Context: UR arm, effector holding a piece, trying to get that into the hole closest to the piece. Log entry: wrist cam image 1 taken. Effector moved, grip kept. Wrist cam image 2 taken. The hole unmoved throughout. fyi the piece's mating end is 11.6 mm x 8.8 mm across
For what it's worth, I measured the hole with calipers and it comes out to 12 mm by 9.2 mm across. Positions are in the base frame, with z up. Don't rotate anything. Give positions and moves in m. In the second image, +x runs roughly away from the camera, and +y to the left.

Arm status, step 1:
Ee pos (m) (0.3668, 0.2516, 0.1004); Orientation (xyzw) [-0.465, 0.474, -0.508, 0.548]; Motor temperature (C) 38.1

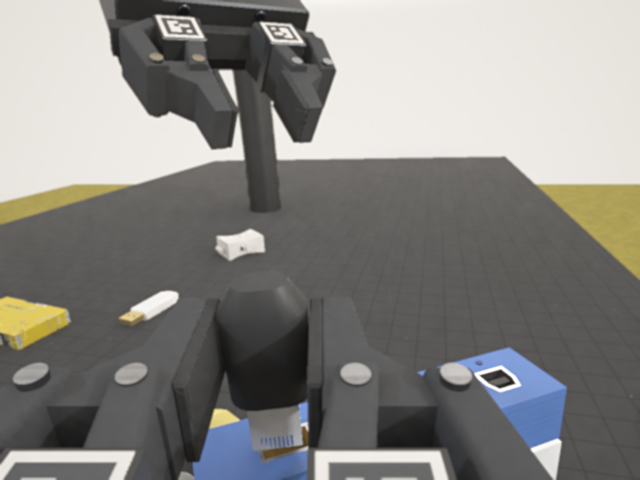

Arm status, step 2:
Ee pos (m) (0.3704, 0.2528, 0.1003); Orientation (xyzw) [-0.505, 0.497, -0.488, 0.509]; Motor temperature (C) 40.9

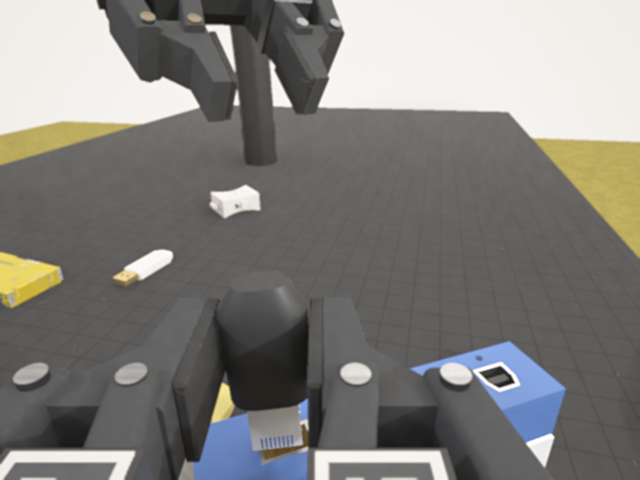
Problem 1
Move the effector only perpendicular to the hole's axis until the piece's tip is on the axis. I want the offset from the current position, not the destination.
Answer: (0.0006, -0.0018, 0.0000)
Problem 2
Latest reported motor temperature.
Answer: 40.9 C
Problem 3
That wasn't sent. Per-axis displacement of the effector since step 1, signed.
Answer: (0.0036, 0.0012, -0.0001)
